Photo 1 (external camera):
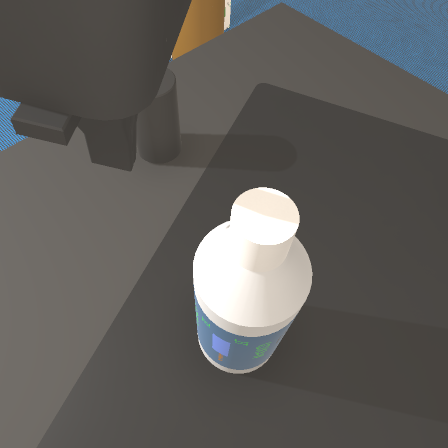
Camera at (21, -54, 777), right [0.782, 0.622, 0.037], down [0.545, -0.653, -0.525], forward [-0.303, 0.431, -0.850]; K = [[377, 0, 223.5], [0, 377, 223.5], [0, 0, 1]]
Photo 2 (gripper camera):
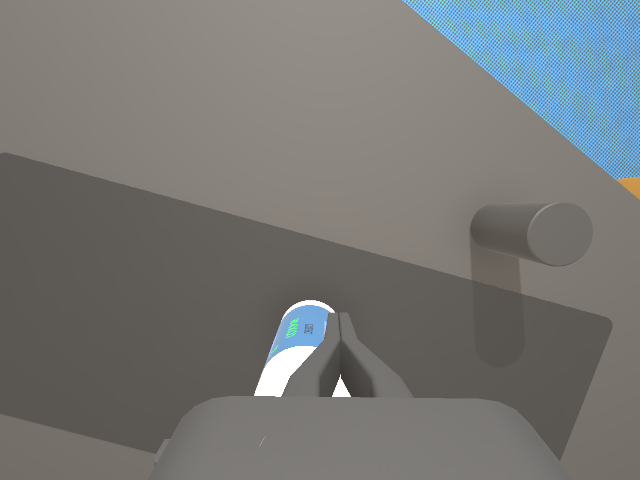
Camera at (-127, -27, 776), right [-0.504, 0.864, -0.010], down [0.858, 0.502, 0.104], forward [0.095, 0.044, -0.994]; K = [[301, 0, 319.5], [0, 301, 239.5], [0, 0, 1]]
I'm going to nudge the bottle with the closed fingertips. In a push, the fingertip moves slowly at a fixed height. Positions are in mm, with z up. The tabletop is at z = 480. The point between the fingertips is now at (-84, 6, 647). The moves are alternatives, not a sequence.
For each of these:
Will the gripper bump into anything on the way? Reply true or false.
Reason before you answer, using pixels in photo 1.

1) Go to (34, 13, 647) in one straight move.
Path of the gripper's tip: (113, 159) to (355, 310)
Height above the table: 167 mm to 167 mm
After 52 mm, a finger hits the bottle at (231, 212).
Answer: true

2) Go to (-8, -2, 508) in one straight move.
Path of the gripper's tip: (113, 159) to (223, 355)
Height above the table: 167 mm to 28 mm
After 69 mm, the body of the gripper hits the bottle at (238, 232).
Answer: true

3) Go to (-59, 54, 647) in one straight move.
Path of the gripper's tip: (113, 159) to (223, 128)
Height above the table: 167 mm to 167 mm
Nothing is in the way.
Answer: false

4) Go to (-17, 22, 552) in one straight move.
Path of the gripper's tip: (113, 159) to (239, 299)
Height above the table: 167 mm to 72 mm
After 57 mm, a finger hits the bottle at (199, 248).
Answer: true
